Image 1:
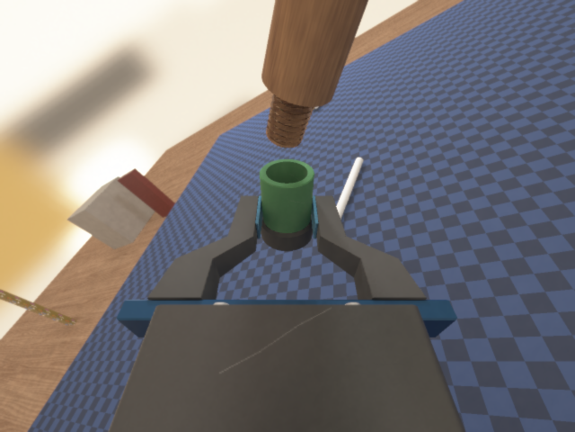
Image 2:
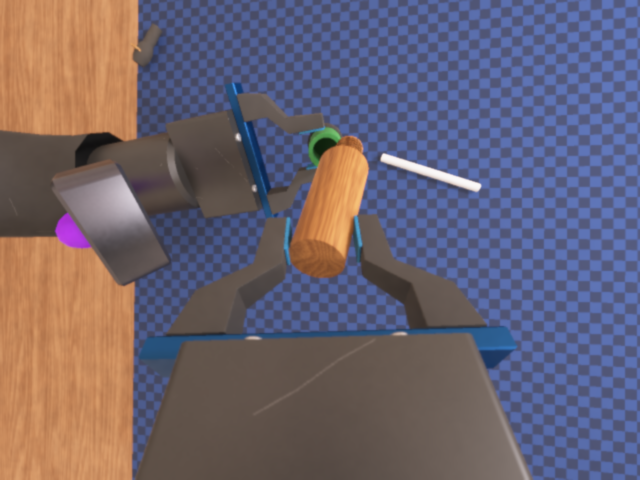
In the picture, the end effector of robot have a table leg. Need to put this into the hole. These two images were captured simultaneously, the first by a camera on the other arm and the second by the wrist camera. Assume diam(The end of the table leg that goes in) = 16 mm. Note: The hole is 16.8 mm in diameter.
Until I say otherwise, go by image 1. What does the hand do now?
Tilt the table leg's back end 13° left and 15° away from the camera, pivoting on its tip. Shift the table leg 1.2 mm right and 13.7 mm towards the camera. Then push it straight in.
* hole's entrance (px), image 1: [286, 171]
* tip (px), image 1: [283, 136]
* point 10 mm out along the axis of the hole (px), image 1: [286, 148]
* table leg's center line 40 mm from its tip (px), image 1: [314, 25]
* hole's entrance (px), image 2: [326, 151]
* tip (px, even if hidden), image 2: [349, 148]
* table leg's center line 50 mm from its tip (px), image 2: [333, 200]
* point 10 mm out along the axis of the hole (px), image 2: [326, 155]
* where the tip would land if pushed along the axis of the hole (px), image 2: [348, 145]
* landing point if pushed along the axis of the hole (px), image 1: [284, 155]

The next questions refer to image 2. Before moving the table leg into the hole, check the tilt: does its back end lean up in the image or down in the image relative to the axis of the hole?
down

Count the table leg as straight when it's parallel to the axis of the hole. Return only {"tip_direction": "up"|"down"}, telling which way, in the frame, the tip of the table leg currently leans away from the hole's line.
{"tip_direction": "up"}
